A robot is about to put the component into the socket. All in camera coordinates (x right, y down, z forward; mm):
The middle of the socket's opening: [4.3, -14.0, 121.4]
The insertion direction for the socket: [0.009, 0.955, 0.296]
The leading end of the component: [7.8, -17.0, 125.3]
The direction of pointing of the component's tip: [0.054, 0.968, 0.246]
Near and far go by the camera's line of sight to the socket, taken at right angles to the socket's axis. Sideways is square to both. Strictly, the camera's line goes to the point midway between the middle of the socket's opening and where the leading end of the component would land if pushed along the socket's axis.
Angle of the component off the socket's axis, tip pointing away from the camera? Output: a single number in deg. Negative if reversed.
-3

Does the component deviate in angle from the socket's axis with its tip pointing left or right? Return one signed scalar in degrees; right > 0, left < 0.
3

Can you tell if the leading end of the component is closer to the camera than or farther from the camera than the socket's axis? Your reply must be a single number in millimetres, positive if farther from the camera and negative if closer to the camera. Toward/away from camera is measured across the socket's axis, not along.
5

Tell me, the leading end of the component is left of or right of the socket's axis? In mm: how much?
right, 3 mm
